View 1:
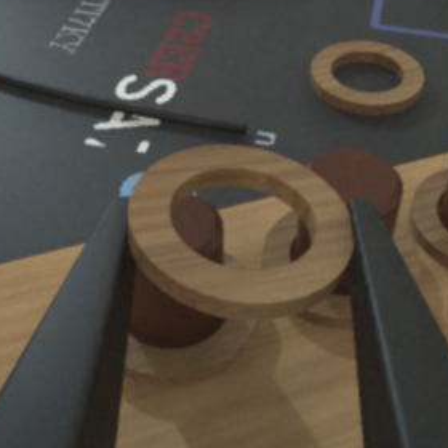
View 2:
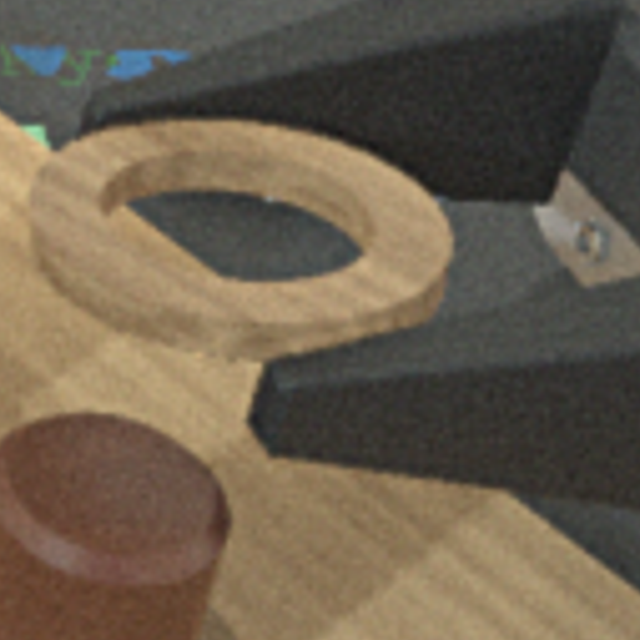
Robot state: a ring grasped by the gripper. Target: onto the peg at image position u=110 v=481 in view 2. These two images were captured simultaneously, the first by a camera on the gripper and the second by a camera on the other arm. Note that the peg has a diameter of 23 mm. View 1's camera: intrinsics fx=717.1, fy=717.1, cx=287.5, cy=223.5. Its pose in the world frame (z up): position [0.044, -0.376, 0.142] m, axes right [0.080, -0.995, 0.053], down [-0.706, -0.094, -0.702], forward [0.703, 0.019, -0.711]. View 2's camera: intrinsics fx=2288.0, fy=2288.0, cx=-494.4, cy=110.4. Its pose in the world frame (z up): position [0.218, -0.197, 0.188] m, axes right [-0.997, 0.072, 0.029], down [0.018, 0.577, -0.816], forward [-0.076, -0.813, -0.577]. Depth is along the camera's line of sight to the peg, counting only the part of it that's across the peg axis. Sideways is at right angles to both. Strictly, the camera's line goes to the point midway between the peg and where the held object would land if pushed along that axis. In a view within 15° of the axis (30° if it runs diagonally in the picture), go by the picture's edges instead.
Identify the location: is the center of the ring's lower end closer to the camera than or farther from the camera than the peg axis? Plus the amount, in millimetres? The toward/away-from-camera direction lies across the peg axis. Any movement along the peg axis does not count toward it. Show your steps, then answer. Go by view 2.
View 2: lower end at (230, 252), peg at (110, 481)
View 1: lower end at (240, 233), peg at (167, 222)
Let g be the gap along the axis, d the offset away from view 2's camera, and s the offset to the right in view 2
s ≈ 5.3 mm
In view 2 it looks 24.5 mm out along the axis: 0.74 g + 0.67 d - 0.01 s = 24.5
In view 1 it looks -3.2 mm out along the axis: 0.71 g - 0.47 d - 0.53 s = -3.2
Solving: g = 13.7 mm, d = 21.5 mm
Answer: Farther, 21.5 mm
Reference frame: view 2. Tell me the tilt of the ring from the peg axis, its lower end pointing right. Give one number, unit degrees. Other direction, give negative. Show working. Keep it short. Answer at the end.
Lower end at (230, 252)
10 mm back along its center line: (242, 162)
If it were straight, that would be at (252, 170)
The difference has a component of 12.0 px left
At about 11.04 px/mm, that's 12.0 / 11.04 = 1.1 mm
Its tail end leans asin(1.1 / 10) = 6° that way, so its lower end points right
Answer: 6
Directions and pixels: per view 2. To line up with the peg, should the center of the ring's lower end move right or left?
Left
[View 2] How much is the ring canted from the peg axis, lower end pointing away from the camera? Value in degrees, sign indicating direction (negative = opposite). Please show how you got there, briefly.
If it were straight, the ring would be seen about 54° from end-on
It's seen about 60° from end-on
Its tail end leans 60 - 54 = 6° farther from the camera, so its lower end points closer to the camera
Answer: -6
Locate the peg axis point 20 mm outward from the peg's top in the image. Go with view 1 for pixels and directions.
(159, 146)
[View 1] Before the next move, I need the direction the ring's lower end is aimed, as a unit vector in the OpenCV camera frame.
[-0.20, 0.72, 0.67]
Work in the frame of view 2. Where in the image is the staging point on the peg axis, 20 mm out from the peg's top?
(151, 319)
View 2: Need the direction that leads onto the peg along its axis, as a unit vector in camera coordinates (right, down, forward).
[-0.03, 0.82, 0.58]
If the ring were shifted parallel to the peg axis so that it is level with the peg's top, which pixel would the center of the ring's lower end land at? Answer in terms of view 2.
(201, 359)
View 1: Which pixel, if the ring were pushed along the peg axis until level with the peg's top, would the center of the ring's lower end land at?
(239, 284)
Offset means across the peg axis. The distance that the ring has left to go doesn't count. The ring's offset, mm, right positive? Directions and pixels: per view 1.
13.6 mm
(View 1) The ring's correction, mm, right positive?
-13.6 mm
